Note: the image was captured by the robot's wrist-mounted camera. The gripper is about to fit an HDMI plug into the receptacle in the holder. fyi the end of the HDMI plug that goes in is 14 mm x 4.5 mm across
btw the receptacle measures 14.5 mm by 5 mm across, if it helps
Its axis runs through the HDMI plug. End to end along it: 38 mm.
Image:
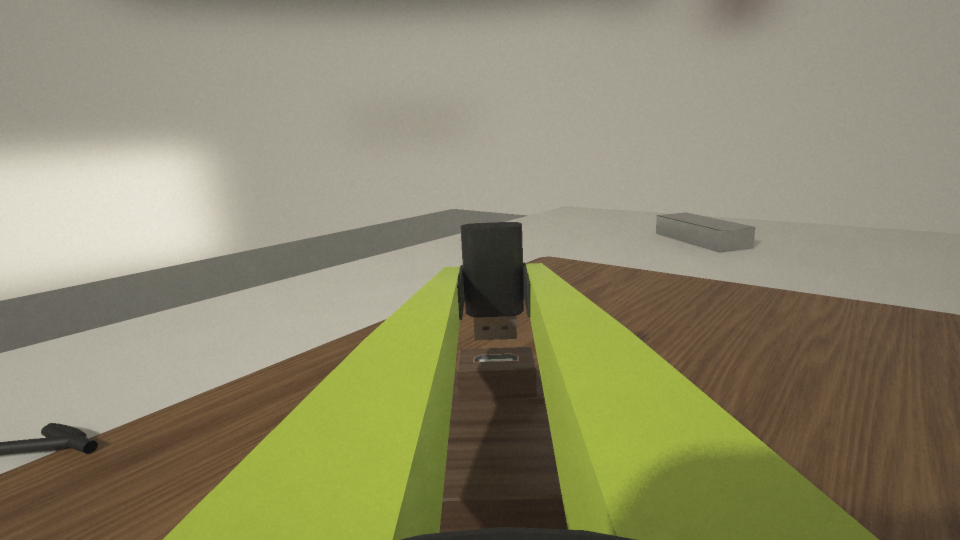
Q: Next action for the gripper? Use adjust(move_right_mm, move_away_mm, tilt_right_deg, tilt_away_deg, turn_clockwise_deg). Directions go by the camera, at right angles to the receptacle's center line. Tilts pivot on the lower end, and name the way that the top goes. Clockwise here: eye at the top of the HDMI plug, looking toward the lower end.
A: adjust(-0.2, 0.0, 0, 0, 0)
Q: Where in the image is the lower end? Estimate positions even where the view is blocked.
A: (495, 337)
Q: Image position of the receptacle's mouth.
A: (496, 357)
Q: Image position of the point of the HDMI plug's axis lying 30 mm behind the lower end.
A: (492, 250)
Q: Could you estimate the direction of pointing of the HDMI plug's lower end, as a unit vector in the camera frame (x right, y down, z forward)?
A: [0.05, 0.96, 0.27]
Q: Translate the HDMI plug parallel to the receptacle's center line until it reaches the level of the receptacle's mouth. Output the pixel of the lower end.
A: (496, 357)
